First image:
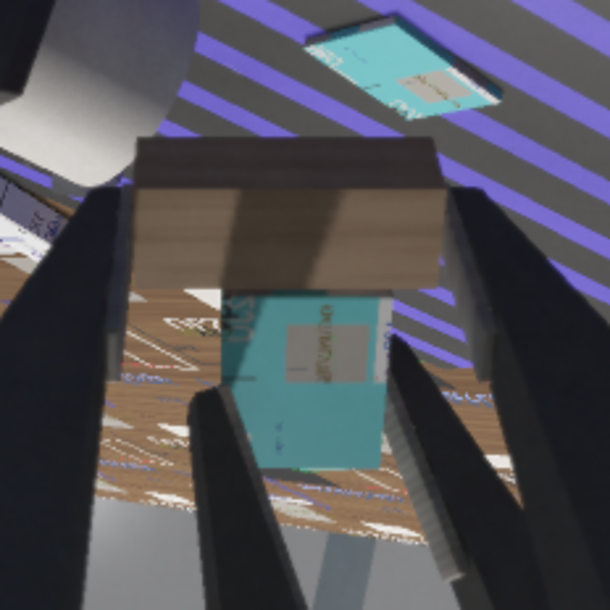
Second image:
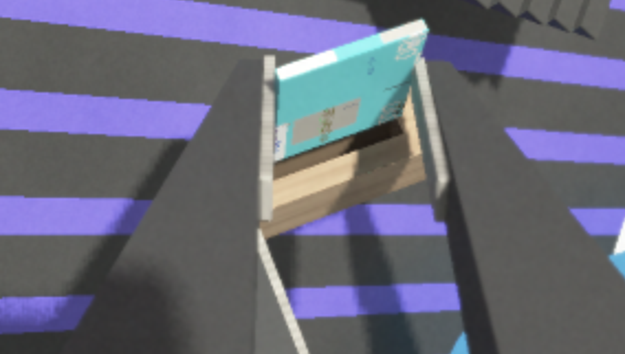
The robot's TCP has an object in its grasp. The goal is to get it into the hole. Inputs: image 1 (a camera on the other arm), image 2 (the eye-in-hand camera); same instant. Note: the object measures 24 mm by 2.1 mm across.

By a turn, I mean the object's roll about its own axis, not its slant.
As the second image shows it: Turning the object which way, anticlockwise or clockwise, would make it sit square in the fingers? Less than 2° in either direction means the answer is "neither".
clockwise
